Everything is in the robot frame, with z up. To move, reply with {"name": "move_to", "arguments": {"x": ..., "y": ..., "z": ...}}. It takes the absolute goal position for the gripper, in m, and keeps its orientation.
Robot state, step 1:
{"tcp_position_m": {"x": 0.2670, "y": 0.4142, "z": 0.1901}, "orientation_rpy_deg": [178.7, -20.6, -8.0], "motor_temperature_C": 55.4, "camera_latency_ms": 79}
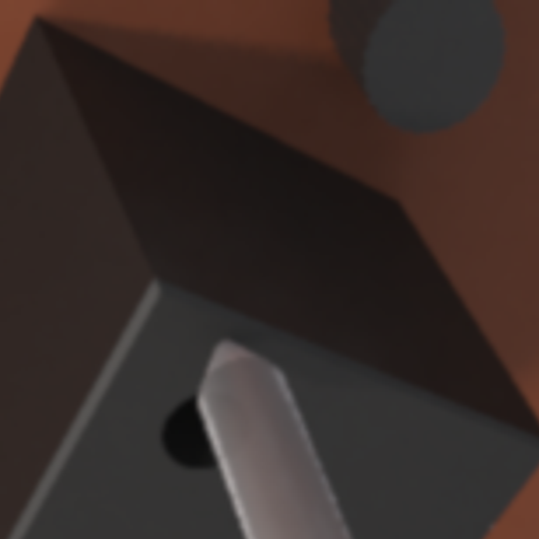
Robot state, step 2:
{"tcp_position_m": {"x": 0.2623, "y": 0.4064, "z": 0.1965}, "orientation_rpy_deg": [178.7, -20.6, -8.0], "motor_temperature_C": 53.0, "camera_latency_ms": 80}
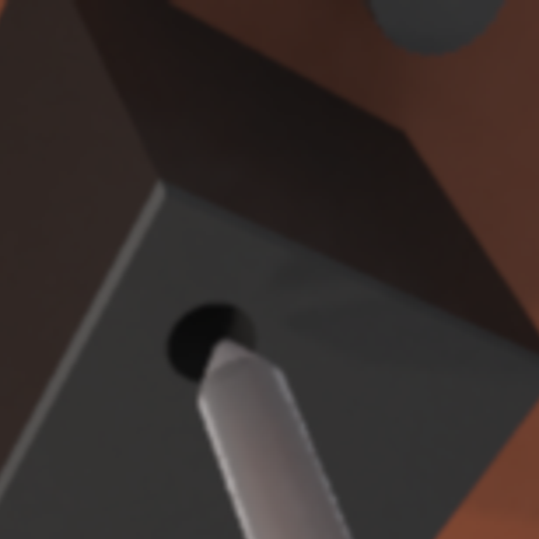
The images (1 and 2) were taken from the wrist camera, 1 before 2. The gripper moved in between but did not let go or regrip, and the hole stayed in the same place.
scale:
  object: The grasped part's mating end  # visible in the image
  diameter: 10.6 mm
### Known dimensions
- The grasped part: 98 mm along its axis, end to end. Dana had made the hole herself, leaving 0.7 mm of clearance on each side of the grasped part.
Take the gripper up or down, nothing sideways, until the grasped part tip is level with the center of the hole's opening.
{"name": "move_to", "arguments": {"x": 0.2623, "y": 0.4064, "z": 0.1884}}
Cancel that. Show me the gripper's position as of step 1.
{"x": 0.2670, "y": 0.4142, "z": 0.1901}
